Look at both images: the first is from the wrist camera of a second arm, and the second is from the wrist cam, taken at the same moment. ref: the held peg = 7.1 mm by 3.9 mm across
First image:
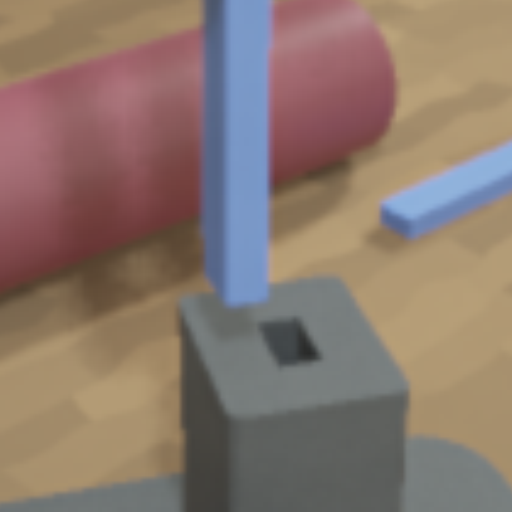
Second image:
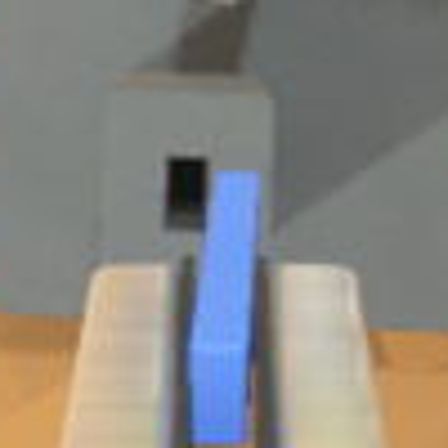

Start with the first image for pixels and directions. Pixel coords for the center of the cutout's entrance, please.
(288, 340)

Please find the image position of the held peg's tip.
(235, 290)

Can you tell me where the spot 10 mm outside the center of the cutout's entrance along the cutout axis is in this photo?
(289, 252)

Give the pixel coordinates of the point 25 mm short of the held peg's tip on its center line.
(234, 30)

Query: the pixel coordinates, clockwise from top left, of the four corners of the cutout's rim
(255, 322), (297, 316), (322, 359), (278, 366)

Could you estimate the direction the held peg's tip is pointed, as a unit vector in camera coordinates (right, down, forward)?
[0.03, 0.95, 0.32]

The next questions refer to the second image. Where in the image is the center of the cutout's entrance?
(186, 194)

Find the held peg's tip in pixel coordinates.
(238, 207)

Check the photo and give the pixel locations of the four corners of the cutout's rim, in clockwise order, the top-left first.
(167, 155), (209, 157), (205, 232), (163, 230)

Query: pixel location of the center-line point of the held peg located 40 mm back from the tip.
(222, 367)

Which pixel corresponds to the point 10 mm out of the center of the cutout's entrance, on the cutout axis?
(184, 208)

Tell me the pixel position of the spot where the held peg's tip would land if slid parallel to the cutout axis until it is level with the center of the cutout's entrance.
(237, 197)

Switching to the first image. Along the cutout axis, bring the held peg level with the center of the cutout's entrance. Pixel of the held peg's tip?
(235, 348)

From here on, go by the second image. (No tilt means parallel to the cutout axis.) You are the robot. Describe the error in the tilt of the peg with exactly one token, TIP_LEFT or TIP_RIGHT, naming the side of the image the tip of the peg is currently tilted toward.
TIP_RIGHT

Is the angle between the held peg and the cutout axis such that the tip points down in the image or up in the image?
Up

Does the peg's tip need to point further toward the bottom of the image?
Yes

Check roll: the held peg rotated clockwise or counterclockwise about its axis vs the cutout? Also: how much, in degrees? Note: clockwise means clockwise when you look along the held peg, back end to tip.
Counterclockwise, 3 degrees
